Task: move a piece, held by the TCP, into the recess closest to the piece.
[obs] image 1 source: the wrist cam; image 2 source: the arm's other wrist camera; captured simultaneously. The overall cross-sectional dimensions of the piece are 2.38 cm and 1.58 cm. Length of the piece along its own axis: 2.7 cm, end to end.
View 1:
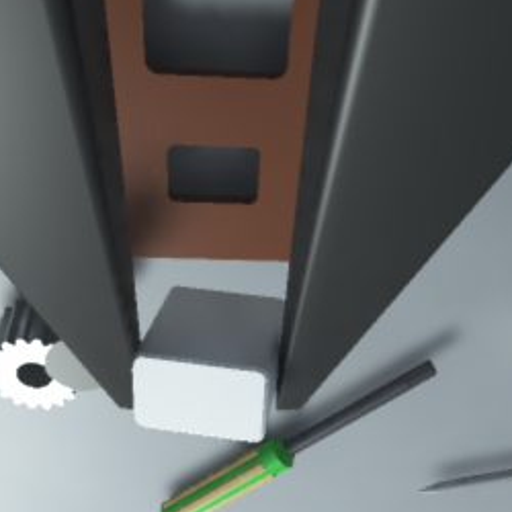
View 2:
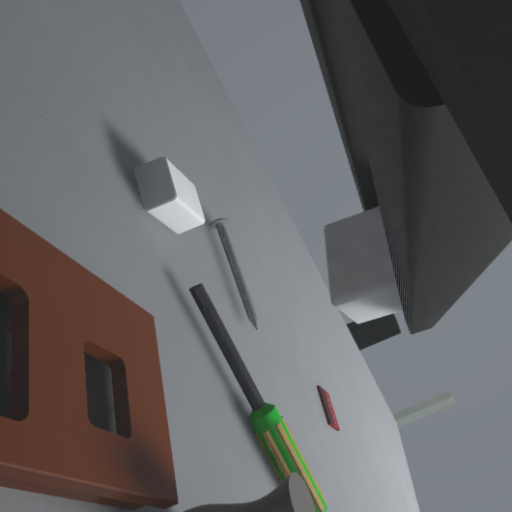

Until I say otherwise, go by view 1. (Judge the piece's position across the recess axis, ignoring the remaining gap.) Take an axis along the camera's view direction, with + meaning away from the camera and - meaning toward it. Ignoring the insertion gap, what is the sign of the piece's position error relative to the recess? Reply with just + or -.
-
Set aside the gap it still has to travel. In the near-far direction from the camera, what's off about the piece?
It's too near the camera.
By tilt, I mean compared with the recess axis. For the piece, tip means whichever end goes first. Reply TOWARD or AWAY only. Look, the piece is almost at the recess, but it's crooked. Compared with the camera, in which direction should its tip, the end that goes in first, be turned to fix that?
TOWARD
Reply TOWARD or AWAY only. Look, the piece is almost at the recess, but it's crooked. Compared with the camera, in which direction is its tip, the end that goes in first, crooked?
AWAY
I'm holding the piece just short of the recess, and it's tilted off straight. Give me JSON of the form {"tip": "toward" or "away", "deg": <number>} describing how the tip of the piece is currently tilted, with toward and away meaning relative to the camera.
{"tip": "away", "deg": 11}
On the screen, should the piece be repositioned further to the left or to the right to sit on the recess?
It should be repositioned further to the left.
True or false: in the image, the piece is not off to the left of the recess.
True
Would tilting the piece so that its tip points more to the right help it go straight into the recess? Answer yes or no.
no
